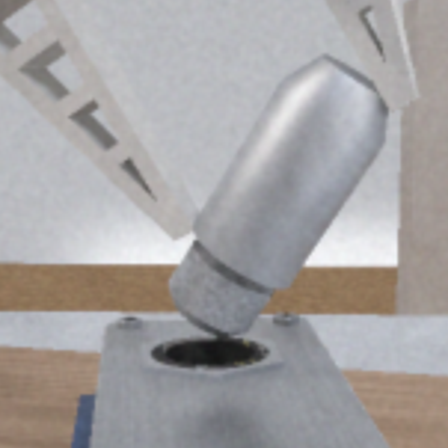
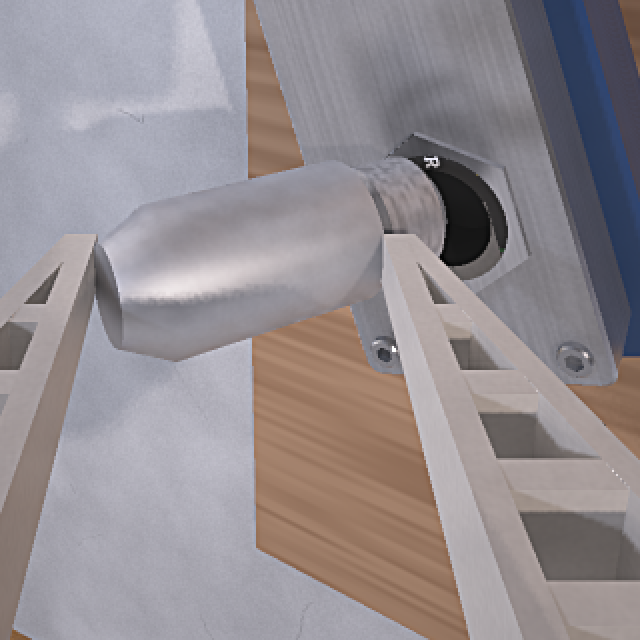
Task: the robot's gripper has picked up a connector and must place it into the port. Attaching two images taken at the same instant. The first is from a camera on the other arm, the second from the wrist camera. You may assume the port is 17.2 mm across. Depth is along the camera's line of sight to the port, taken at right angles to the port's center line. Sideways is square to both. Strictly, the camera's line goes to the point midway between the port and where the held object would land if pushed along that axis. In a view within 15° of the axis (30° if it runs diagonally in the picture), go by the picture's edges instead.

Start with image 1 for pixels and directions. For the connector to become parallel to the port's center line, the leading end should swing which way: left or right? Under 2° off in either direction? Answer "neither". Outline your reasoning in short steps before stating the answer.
Leading end at [202, 315]
50 mm back along its center line: [354, 79]
If it were straight, that would be at [198, 33]
The difference has a component of 152.6 px right
At about 5.94 px/mm, that's 152.6 / 5.94 = 25.7 mm
Its tail end leans asin(25.7 / 50) = 31° that way, so its leading end points left
Answer: right
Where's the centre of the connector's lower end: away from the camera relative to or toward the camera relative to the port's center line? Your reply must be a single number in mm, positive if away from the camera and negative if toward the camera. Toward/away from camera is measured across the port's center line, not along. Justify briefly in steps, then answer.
Image 1: leading end at [202, 315], port at [209, 352]
Image 2: leading end at [421, 207], port at [438, 218]
Let g be the gap along the axis, d the offset away from image 1's camera, and s the offset to the right in image 1
s ≈ -1.3 mm
In image 1 it looks 6.6 mm out along the axis: 0.96 g + 0.28 d = 6.6
In image 2 it looks -3.1 mm across the axis (right is positive): 0.67 d - 0.74 s = -3.1
Solving: g = 8.6 mm, d = -6.1 mm
Answer: -6.1
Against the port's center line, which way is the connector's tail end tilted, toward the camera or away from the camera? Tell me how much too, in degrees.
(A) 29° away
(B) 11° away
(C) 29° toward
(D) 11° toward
D
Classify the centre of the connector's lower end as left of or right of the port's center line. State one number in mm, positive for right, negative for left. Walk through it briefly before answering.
Leading end at [202, 315], port at [209, 352]
Gap along the axis ≈ 8.6 mm
Pushed straight in, it lands at [202, 361]
Its miss has a component of 7.2 px left
Scale that way ≈ 5.38 px/mm
Offset = 7.2 / 5.38 = 1.3 mm
Answer: -1.3
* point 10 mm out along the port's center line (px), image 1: [209, 300]
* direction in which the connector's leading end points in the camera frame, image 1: [-0.50, 0.79, 0.34]
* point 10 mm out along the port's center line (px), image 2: [418, 247]
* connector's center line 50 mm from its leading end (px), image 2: [111, 294]
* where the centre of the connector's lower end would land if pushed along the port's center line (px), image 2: [438, 184]
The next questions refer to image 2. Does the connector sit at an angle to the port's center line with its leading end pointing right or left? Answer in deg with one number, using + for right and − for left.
29
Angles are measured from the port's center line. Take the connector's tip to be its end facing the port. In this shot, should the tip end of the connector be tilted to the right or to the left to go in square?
It should be tilted to the left.
